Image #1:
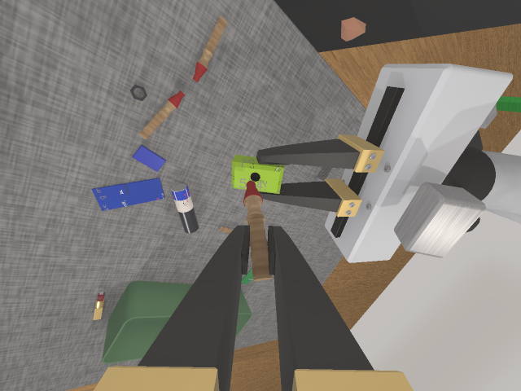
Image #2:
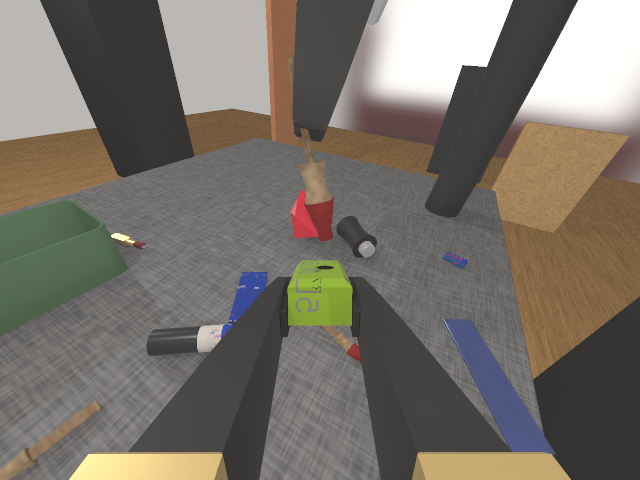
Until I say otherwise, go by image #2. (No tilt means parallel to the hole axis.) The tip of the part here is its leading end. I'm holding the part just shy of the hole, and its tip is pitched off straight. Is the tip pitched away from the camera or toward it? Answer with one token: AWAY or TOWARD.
AWAY
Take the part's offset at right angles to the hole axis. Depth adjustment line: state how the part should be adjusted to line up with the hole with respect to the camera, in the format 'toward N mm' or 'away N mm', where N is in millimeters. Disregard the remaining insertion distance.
toward 1.9 mm
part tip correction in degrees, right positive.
-10.9
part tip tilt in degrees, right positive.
10.9
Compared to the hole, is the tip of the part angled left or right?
Right.
